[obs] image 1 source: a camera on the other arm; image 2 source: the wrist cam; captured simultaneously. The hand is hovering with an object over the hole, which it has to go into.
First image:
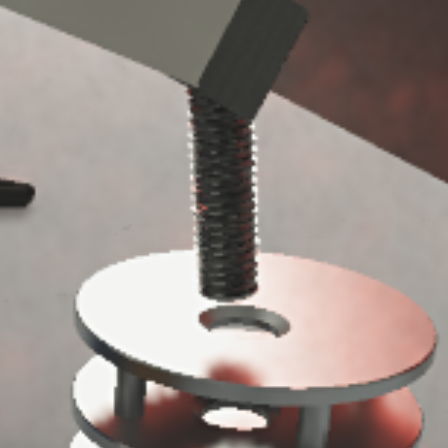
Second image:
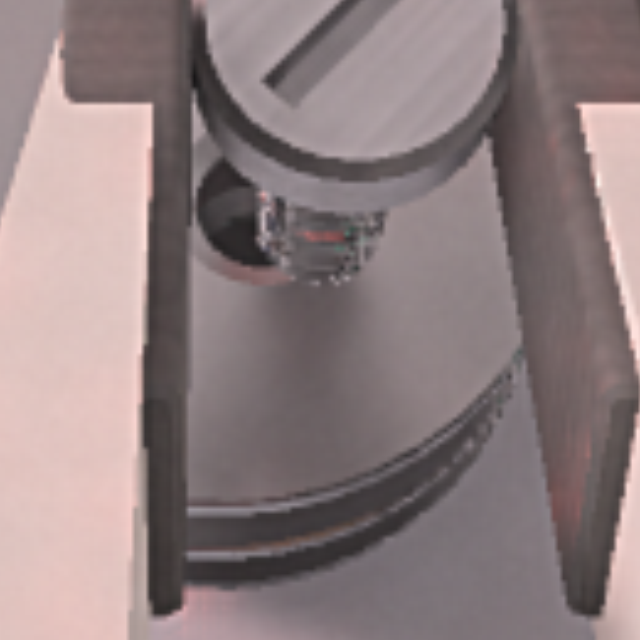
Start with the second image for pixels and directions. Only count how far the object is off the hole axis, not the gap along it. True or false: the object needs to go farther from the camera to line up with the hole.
True

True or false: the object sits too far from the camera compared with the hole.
False

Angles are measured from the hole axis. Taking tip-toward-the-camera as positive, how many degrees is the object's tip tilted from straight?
-7 degrees

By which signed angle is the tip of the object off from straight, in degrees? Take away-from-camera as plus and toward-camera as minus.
+7°
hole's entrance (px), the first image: [244, 322]
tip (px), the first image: [228, 290]
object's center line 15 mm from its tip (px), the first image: [224, 198]
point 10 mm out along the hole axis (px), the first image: [249, 263]
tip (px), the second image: [317, 225]
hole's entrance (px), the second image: [262, 198]
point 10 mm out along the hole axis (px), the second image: [264, 150]
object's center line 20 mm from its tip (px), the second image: [330, 155]
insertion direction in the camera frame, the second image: [0.00, 0.45, 0.89]
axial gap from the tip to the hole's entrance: 7.5 mm
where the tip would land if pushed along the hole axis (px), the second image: [313, 259]
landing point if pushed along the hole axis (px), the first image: [224, 334]

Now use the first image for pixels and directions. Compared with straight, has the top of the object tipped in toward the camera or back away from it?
It has tipped 3 degrees in toward the camera.
